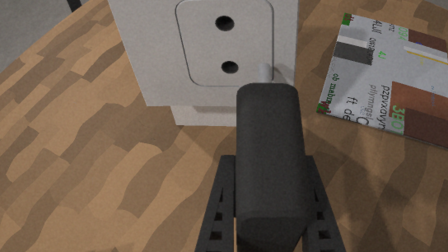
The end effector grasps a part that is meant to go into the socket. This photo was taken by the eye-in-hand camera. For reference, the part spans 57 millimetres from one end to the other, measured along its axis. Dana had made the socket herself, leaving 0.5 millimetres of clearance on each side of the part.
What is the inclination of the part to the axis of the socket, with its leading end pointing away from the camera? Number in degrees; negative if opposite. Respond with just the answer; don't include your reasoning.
-3

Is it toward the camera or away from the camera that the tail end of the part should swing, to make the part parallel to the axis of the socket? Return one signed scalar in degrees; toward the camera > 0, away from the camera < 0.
3

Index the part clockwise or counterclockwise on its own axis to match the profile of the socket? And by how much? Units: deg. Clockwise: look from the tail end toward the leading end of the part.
Counterclockwise, 4 deg

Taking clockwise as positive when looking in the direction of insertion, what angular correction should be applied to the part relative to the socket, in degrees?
-4°

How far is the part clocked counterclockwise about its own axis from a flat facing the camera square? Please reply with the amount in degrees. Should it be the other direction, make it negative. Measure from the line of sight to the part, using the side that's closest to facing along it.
-5

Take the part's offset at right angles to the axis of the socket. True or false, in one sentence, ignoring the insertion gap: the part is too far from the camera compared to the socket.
True, it is too far from the camera.

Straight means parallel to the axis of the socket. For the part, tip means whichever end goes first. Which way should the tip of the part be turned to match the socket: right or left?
Right

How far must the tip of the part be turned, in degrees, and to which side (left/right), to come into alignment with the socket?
6 degrees, right

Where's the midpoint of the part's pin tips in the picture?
[262, 85]

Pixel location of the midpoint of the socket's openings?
[227, 46]

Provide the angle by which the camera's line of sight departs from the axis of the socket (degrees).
38 deg

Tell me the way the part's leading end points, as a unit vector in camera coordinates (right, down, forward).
[0.00, -0.89, 0.46]

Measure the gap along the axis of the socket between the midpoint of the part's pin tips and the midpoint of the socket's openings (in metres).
0.0035 m

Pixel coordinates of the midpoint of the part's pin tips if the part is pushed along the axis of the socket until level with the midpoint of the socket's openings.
[263, 78]

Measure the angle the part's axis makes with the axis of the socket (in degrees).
6 deg
